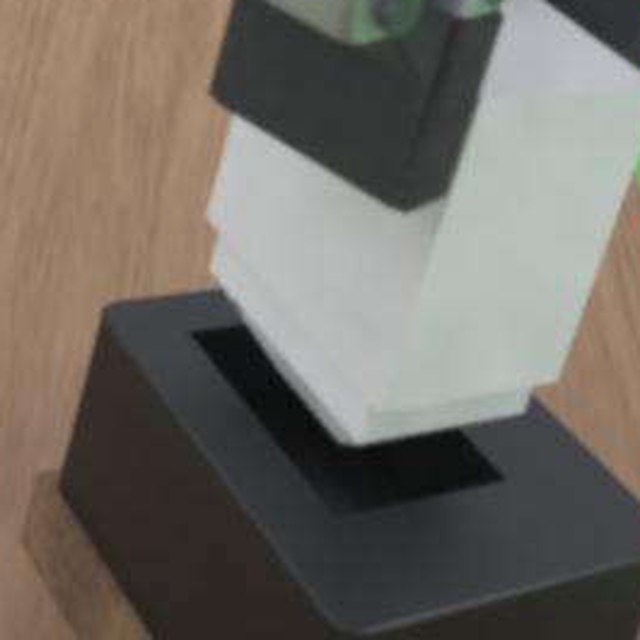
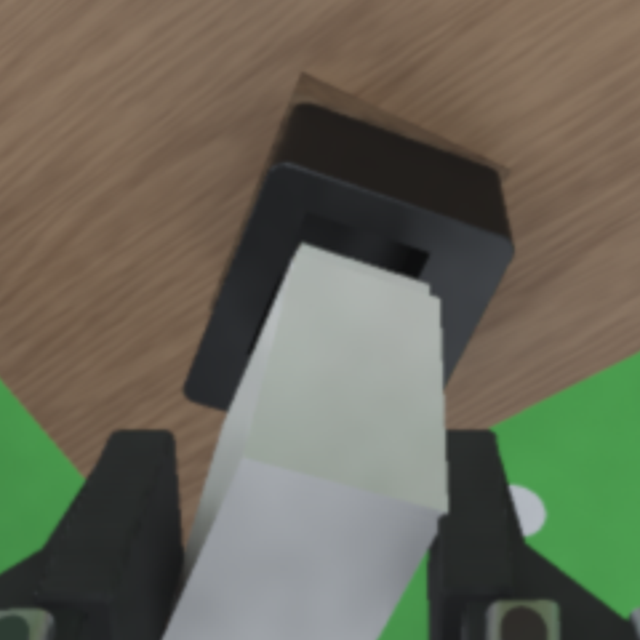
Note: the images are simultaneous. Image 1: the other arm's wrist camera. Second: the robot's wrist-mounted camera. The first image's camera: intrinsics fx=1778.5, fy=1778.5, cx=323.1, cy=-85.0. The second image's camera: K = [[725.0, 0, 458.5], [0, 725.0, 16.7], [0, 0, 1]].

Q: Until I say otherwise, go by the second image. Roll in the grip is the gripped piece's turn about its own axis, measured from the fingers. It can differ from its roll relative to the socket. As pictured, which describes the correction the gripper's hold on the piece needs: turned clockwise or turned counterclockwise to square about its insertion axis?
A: It needs to be turned counterclockwise.

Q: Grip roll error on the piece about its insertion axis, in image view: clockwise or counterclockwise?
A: clockwise
